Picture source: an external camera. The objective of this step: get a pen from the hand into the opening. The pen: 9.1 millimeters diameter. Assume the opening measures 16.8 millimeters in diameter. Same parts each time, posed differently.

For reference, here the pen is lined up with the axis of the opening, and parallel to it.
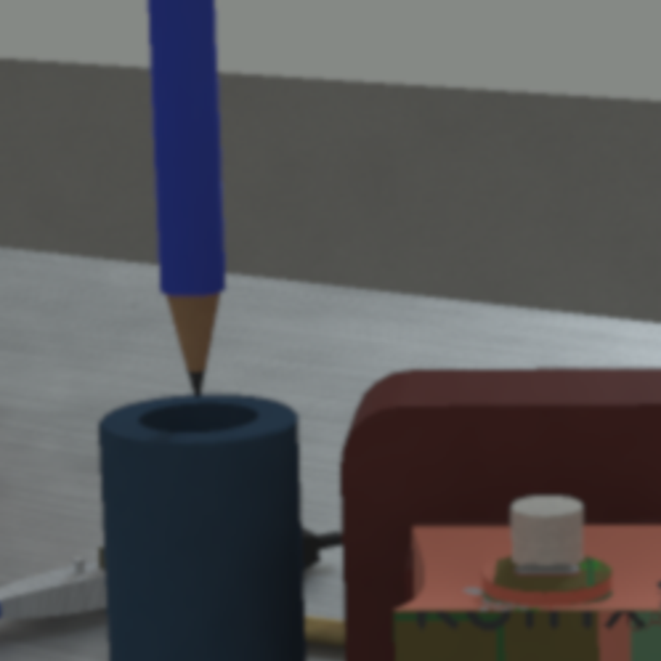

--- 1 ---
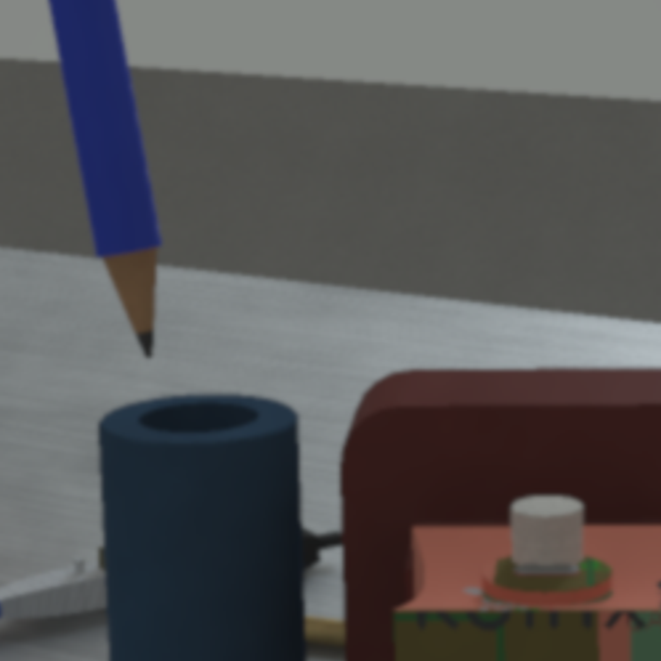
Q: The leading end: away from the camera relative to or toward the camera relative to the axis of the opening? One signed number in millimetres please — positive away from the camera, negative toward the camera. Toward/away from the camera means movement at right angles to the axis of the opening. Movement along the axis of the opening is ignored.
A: -0.6

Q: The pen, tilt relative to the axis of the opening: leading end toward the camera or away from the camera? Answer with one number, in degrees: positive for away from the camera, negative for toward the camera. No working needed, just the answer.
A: -8

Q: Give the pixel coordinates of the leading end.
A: (149, 357)

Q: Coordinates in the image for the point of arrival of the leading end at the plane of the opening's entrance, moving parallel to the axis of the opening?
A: (152, 420)

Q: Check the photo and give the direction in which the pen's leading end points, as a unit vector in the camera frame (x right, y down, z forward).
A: [0.18, 0.98, 0.05]

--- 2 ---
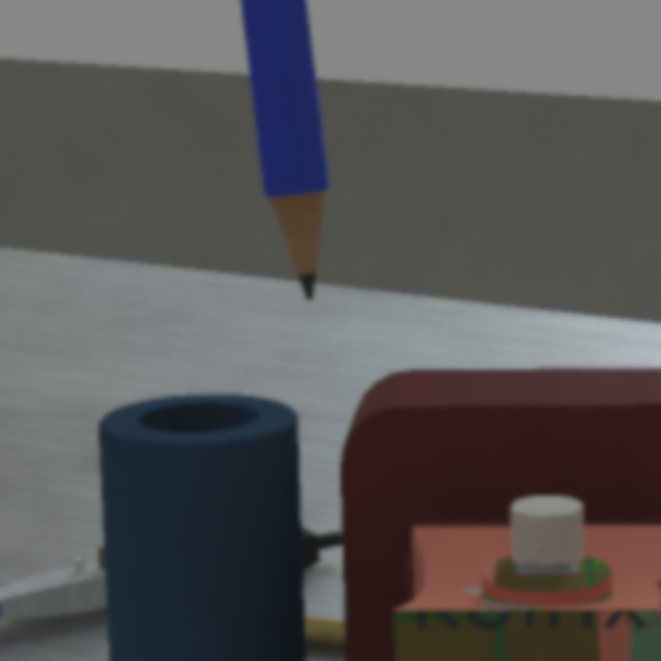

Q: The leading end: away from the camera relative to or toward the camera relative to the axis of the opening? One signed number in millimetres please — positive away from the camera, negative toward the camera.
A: +1.4

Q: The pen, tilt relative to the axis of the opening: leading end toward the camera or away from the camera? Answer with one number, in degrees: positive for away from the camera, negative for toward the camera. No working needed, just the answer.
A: -6

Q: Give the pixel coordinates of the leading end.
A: (310, 299)

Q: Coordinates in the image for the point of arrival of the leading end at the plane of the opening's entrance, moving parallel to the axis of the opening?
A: (313, 410)

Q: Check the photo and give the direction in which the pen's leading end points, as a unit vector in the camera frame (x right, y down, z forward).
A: [0.12, 0.99, 0.08]
